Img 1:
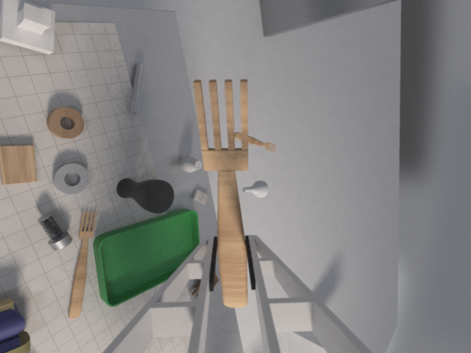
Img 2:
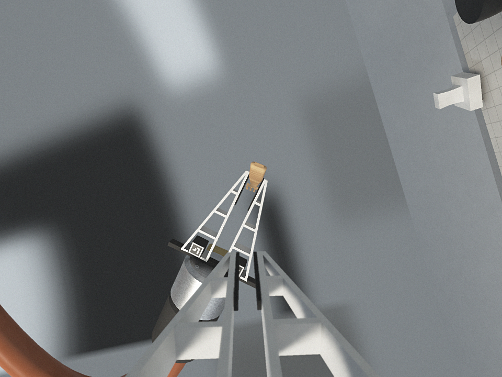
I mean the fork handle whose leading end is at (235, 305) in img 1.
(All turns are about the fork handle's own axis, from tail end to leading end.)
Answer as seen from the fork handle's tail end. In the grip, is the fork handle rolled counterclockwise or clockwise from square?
clockwise
